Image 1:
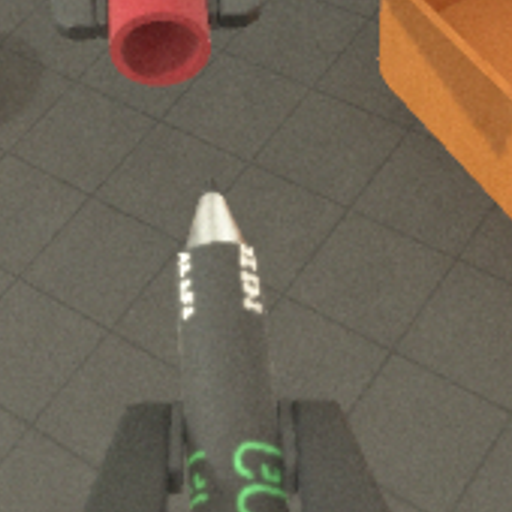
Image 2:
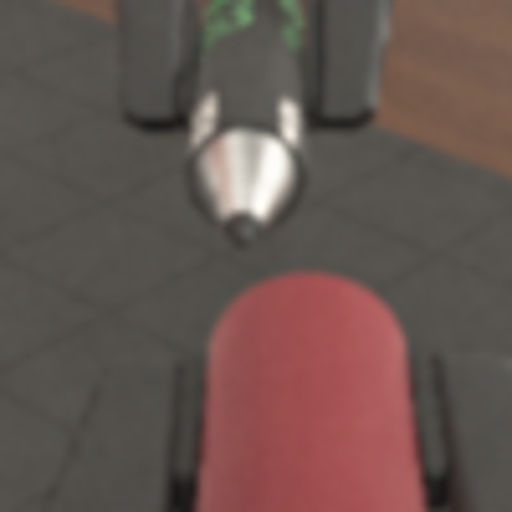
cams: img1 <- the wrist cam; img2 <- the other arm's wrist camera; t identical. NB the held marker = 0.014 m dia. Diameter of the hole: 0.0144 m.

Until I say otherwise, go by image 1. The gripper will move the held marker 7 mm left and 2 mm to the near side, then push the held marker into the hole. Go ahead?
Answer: Yes. It's already straight, so go ahead.
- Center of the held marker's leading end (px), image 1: (209,180)
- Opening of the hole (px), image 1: (160,50)
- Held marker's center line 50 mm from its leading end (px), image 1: (234,452)
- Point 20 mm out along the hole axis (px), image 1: (166,137)
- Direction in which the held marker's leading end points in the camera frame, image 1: [-0.07, -0.89, 0.46]
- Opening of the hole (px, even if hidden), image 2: (307,360)
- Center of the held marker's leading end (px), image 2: (241,243)
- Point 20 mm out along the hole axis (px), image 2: (304,263)
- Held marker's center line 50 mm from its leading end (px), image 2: (250,77)
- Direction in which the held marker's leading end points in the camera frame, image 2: [-0.01, 0.48, -0.88]
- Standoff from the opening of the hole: 29 mm
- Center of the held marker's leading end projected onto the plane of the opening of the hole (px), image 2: (235,378)
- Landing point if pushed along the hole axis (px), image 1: (198,54)
